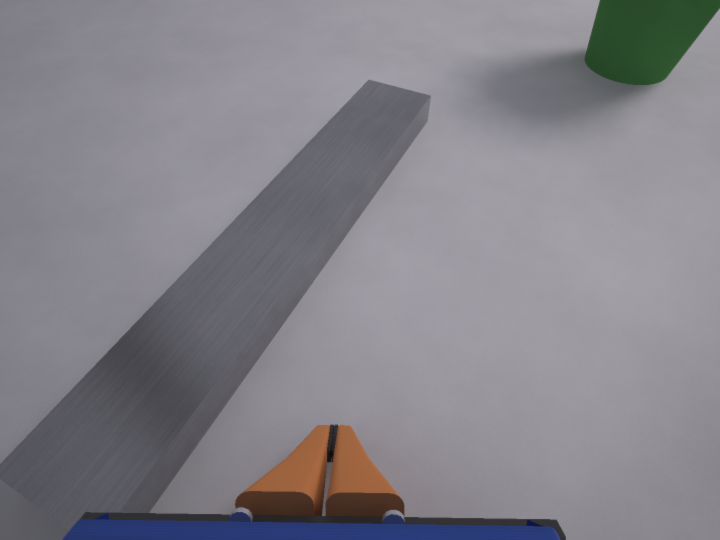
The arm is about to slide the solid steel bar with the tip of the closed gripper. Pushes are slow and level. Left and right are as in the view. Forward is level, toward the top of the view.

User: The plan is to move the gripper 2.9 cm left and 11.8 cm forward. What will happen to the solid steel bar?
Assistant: It slides along with almost no turn.

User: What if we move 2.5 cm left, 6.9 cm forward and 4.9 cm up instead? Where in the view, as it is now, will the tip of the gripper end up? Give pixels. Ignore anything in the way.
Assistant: (264, 191)

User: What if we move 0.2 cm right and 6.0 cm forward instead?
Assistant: (343, 289)

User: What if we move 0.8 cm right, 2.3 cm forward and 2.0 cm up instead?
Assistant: (355, 343)

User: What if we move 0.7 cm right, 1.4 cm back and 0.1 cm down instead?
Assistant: (354, 474)
